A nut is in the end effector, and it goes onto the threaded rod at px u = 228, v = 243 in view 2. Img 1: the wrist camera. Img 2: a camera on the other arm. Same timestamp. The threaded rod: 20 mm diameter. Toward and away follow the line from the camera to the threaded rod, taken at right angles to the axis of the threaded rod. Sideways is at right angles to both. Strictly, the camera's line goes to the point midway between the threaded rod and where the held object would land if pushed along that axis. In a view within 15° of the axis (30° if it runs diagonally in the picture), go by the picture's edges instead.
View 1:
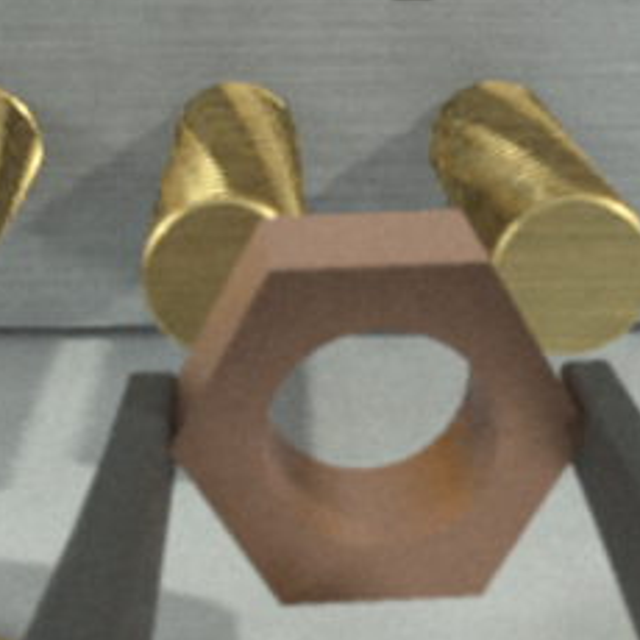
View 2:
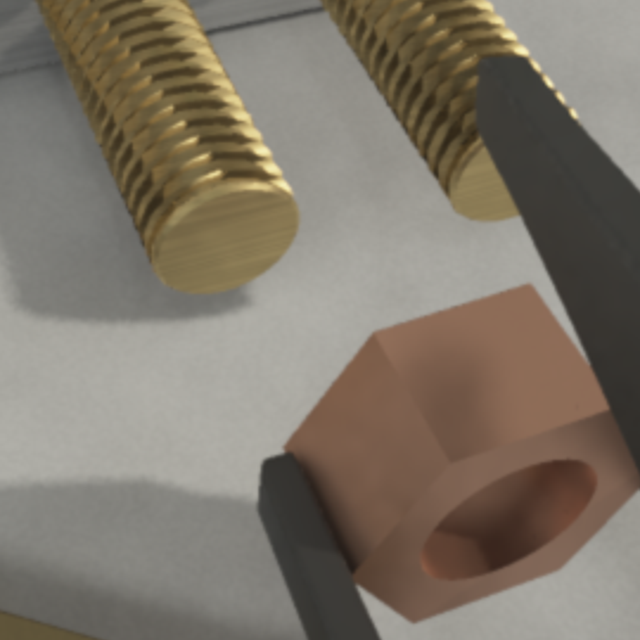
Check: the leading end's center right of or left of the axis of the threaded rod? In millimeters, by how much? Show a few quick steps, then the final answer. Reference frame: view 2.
Leading end at x=433, y=395, threaded rod at x=228, y=243
Gap along the axis ≈ 27.8 mm
Pushed straight on, it lands at x=334, y=220
Its miss has a component of 104.7 px right
Scale that way ≈ 8.13 px/mm
Offset = 104.7 / 8.13 = 12.9 mm
=> Right, 12.9 mm
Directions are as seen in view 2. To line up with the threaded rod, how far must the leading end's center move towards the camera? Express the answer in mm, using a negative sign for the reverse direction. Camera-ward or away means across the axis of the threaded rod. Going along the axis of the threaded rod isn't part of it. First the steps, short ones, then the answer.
View 2: leading end at x=433, y=395, threaded rod at x=228, y=243
View 1: leading end at x=363, y=372, threaded rod at x=225, y=280
Let g be the gap along the axis, d the offset away from view 2's camera, and s the offset to the right in view 2
s ≈ 12.9 mm
In view 2 it looks 25.2 mm out along the axis: 0.79 g + 0.61 d - 0.03 s = 25.2
In view 1 it looks 7.7 mm out along the axis: 0.3 g + 0.84 d - 0.44 s = 7.7
Solving: g = 27.7 mm, d = 6.0 mm
=> 6.0
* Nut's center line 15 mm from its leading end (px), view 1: x=378, y=432
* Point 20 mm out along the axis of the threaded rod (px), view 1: x=220, y=340
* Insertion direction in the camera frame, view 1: [-0.03, -0.40, 0.91]
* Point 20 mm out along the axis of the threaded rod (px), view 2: x=290, y=370
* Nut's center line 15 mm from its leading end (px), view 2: x=500, y=505
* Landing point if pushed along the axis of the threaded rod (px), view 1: x=348, y=285
